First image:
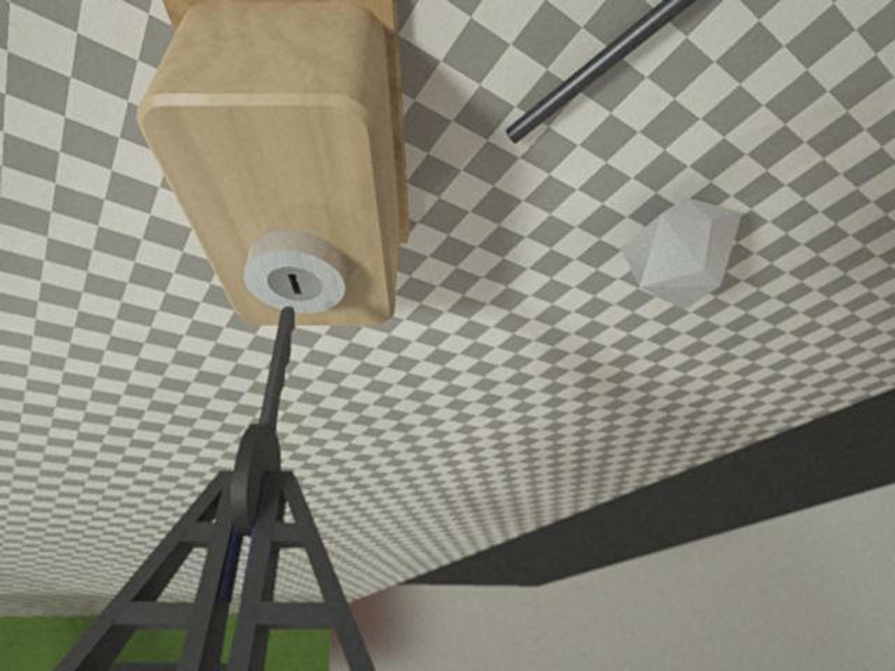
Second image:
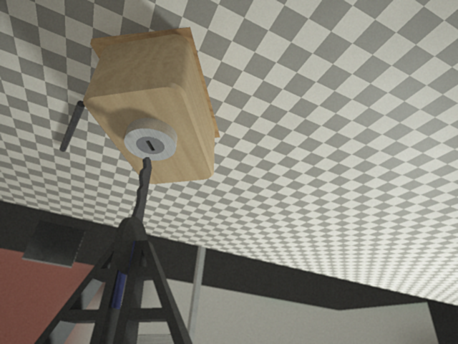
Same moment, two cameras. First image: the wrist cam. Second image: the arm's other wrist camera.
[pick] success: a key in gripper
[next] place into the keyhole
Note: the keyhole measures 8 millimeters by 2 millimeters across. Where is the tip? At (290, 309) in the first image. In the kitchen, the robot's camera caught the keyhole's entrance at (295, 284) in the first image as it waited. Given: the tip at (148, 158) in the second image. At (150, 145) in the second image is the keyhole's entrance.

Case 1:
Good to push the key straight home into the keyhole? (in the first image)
Yes. It's lined up and straight, so guide it straight in.
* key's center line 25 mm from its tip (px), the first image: (273, 401)
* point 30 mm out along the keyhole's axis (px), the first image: (275, 390)
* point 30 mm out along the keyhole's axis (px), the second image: (140, 199)
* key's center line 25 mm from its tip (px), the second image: (139, 205)
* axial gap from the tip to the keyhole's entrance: 7.8 mm
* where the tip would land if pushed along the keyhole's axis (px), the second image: (150, 145)
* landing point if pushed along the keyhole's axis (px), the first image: (295, 284)
